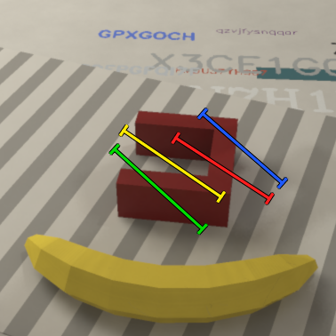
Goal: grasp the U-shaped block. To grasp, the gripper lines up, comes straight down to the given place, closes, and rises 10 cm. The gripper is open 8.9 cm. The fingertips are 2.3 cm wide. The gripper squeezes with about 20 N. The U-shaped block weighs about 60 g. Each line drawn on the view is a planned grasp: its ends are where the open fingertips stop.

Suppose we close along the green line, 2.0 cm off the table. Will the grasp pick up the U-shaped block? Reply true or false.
true
